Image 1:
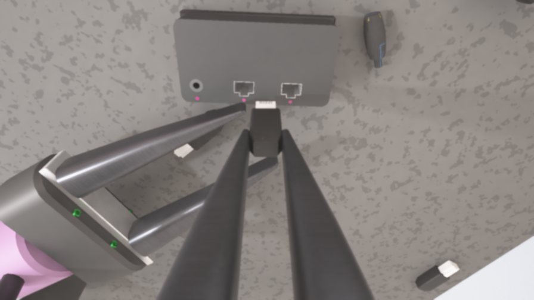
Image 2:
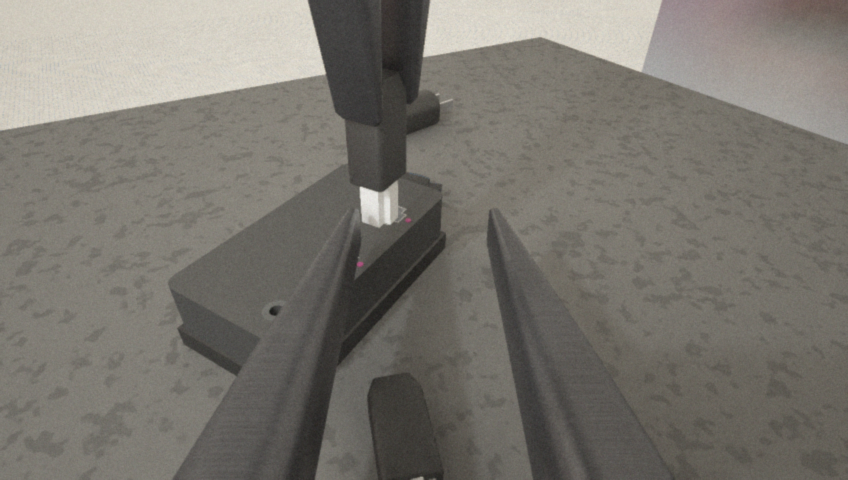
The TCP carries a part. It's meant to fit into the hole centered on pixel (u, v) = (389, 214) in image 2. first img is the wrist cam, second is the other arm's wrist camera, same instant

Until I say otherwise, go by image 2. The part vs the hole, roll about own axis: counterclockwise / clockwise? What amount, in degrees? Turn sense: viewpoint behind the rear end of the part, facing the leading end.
Counterclockwise, 2°
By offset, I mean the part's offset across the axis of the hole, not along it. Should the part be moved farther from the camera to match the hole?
Yes
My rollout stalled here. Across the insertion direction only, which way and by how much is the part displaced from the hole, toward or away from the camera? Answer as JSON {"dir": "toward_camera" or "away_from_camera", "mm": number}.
{"dir": "toward_camera", "mm": 17}
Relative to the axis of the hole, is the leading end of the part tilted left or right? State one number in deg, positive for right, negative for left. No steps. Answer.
0
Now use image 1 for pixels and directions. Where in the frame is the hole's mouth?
(291, 89)
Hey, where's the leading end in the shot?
(265, 106)
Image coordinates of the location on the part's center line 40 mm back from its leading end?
(265, 140)
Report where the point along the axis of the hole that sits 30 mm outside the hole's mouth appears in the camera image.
(295, 110)
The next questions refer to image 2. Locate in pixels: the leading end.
(380, 216)
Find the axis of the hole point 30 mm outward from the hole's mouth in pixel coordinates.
(387, 141)
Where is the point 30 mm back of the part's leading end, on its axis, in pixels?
(377, 133)
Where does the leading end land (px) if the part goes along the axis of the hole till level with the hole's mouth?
(381, 241)
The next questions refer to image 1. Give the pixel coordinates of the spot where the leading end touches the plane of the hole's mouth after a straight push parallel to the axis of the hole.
(265, 98)
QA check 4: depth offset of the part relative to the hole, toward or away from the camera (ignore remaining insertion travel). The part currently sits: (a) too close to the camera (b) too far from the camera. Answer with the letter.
b
